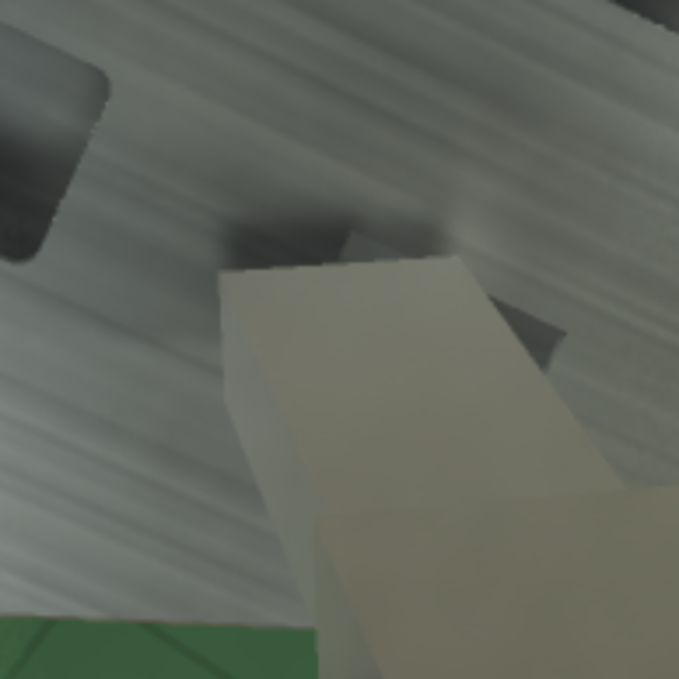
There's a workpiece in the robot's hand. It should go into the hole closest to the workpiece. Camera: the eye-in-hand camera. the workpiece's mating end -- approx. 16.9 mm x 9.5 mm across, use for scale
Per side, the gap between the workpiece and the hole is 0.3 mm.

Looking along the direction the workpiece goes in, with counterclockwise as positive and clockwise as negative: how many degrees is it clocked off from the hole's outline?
27.7°
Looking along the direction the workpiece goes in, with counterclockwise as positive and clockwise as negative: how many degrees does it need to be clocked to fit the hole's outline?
-27.7°
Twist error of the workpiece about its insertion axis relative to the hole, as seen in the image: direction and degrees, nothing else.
counterclockwise 27.7°
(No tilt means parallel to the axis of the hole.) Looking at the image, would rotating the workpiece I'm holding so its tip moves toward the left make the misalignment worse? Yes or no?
Yes
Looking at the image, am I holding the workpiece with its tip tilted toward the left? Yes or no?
Yes
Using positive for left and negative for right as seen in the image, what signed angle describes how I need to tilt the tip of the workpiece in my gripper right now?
-7.5°
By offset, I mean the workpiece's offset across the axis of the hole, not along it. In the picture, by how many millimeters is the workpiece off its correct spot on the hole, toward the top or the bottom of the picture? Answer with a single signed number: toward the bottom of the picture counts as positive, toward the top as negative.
-3.0 mm
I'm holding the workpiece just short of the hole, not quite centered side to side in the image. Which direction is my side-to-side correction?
Rightward.
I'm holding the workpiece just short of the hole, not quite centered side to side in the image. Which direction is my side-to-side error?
Leftward.
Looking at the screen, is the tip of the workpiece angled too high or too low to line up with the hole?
Too high
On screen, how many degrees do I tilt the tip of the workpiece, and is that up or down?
3.6°, down
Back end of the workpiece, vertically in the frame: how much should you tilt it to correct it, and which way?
3.6°, up
